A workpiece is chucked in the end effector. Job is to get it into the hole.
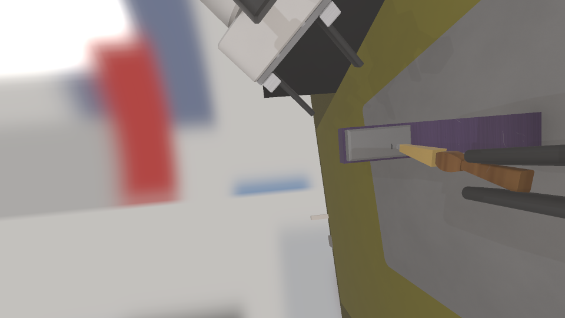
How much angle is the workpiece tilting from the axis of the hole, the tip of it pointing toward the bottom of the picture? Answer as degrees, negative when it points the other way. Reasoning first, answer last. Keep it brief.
Tip at (396, 146)
50 mm back along its center line: (459, 163)
If it were straight, that would be at (460, 145)
The difference has a component of 17.9 px toward the bottom of the picture
At about 2.04 px/mm, that's 17.9 / 2.04 = 8.8 mm
Its tail end leans asin(8.8 / 50) = 10° that way, so its tip points toward the top of the picture
So: -10
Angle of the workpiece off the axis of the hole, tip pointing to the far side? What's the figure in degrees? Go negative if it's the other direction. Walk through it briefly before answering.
Tip at (396, 146)
50 mm back along its center line: (459, 163)
If it were straight, that would be at (460, 145)
The difference has a component of 0.8 px to the far side
At about 1.93 px/mm, that's 0.8 / 1.93 = 0.4 mm
Its tail end leans asin(0.4 / 50) = 0° that way
So: 0
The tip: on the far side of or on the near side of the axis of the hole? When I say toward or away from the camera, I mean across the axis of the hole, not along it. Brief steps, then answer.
Tip at (396, 146), hole at (391, 146)
Gap along the axis ≈ 10.1 mm
Pushed straight in, it lands at (388, 146)
Its miss has a component of 2.9 px to the near side
Scale that way ≈ 1.24 px/mm
Offset = 2.9 / 1.24 = 2.3 mm
So: near side
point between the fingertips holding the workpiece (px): (483, 175)
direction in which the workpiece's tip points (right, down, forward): [-0.07, -0.23, 0.97]
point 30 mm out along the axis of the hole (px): (419, 146)
